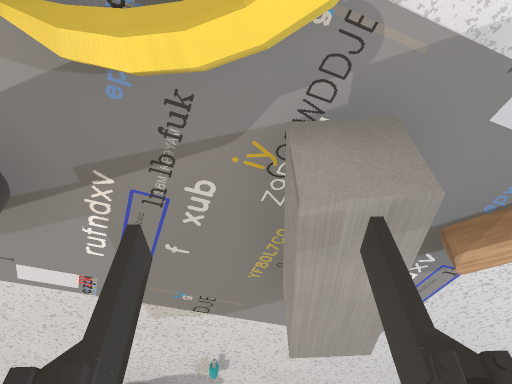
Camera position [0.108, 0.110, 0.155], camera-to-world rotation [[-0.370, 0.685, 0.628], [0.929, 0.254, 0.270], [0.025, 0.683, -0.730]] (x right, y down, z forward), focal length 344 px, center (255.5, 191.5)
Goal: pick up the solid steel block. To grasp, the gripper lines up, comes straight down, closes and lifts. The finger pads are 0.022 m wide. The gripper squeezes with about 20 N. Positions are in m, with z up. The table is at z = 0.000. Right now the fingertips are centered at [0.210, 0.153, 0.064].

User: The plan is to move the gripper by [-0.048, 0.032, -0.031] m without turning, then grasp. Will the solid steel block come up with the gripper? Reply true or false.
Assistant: false
